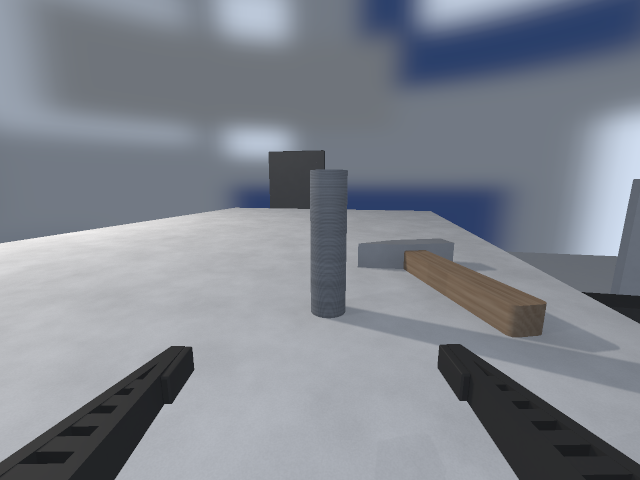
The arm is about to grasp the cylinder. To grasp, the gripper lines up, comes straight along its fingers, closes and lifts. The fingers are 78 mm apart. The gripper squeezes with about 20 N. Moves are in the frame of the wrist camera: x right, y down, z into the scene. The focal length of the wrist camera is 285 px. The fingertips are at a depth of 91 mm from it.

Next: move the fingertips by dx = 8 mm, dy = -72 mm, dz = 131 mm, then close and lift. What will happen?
It's held firmly, and lifts cleanly.

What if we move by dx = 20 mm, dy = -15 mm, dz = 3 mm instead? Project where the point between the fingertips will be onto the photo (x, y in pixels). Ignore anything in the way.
(378, 307)

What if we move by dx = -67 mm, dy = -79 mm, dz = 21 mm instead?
(147, 135)

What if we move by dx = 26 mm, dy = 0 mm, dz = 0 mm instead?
(397, 356)

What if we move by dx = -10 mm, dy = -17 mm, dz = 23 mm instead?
(291, 290)

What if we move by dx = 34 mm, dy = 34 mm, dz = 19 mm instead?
(404, 425)

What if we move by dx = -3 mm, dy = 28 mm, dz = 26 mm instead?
(310, 400)
